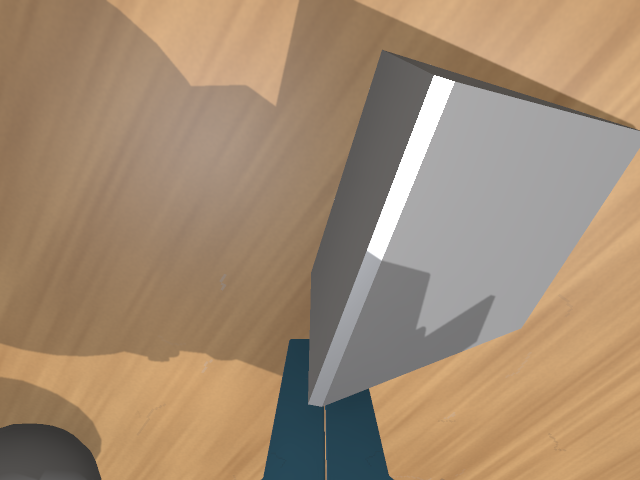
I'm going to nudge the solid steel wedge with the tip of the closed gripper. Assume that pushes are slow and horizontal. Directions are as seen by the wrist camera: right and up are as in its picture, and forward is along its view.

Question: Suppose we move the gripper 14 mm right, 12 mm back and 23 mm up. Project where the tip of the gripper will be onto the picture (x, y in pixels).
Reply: (402, 277)

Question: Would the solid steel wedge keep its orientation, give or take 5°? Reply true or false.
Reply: true

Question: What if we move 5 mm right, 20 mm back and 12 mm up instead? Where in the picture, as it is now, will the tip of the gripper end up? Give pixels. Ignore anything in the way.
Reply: (358, 350)

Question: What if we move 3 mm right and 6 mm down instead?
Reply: (336, 409)

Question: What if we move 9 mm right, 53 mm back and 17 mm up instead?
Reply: (437, 393)

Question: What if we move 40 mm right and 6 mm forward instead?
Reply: (502, 372)
